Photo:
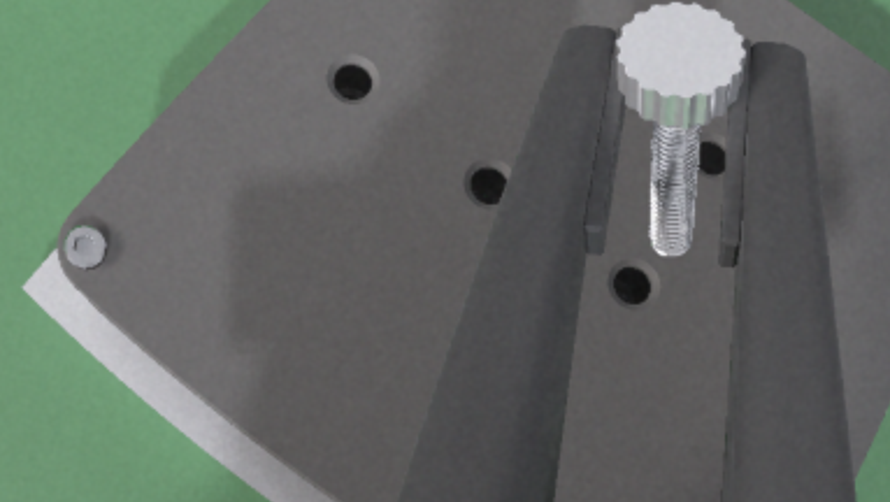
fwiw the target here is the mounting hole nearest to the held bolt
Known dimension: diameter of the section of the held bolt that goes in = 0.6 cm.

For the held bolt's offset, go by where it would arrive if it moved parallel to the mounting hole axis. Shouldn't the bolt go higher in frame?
No

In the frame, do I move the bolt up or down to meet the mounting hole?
down

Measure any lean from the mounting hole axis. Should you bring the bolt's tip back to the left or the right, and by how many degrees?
The left, 16.9°

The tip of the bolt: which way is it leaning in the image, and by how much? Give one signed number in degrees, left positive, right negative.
-16.9°

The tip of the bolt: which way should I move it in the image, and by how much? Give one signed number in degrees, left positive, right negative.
16.9°

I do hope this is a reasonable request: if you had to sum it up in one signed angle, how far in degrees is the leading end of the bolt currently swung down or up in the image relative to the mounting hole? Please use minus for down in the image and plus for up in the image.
-14.8°

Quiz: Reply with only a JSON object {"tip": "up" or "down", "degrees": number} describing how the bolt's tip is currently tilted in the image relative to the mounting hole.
{"tip": "down", "degrees": 14.8}

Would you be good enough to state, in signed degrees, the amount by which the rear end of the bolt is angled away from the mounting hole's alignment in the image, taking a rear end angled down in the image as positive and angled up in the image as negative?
-14.8°
